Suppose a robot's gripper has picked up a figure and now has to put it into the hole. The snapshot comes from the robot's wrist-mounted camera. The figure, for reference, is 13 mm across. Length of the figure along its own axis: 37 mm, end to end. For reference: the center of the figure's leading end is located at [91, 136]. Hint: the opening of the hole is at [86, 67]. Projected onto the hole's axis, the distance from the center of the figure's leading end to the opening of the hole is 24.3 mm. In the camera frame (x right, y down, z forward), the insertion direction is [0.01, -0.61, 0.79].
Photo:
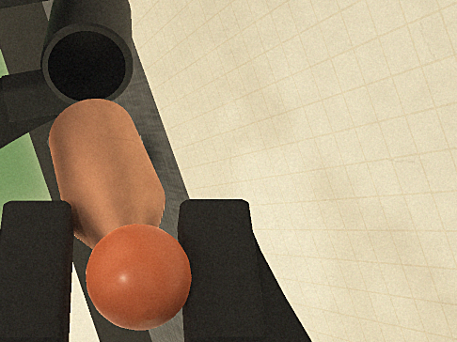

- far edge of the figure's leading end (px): [89, 169]
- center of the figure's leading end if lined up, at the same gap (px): [80, 141]
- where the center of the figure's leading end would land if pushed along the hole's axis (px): [96, 62]
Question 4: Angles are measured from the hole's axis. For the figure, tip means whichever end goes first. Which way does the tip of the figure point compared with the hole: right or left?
Left
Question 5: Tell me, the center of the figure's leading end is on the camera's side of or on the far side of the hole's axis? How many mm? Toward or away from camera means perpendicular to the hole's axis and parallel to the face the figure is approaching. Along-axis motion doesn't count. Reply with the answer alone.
camera's side, 1 mm
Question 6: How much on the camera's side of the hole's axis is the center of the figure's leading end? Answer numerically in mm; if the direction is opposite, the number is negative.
1
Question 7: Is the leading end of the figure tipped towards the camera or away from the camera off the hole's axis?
away
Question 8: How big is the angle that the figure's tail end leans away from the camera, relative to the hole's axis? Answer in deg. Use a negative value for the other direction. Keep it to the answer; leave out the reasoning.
-3
